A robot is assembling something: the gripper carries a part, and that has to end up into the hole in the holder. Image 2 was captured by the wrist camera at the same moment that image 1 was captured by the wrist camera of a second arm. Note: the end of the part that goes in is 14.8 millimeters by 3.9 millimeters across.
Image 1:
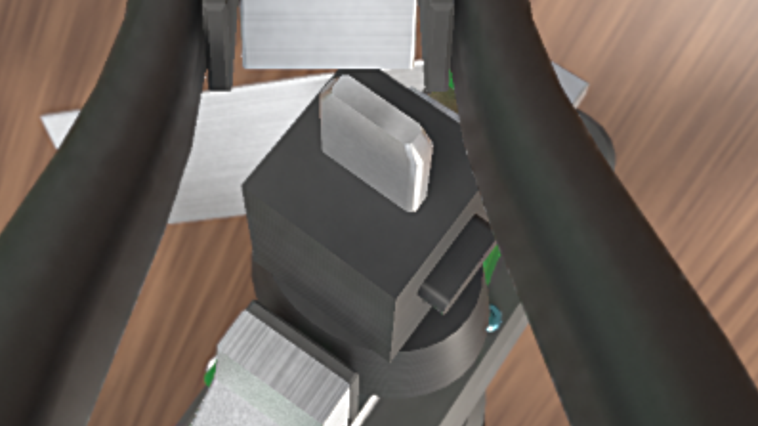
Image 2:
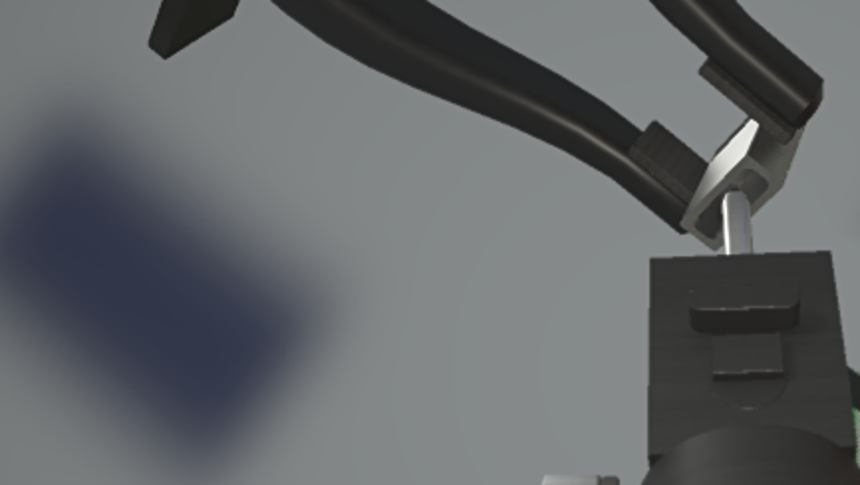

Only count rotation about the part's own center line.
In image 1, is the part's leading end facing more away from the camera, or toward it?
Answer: Toward
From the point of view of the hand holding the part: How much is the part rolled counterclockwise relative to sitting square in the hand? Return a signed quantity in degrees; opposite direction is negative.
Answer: 2
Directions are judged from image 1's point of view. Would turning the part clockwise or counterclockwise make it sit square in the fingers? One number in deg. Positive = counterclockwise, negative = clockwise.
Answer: 2
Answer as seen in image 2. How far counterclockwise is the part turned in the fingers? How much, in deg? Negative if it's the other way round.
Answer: 2
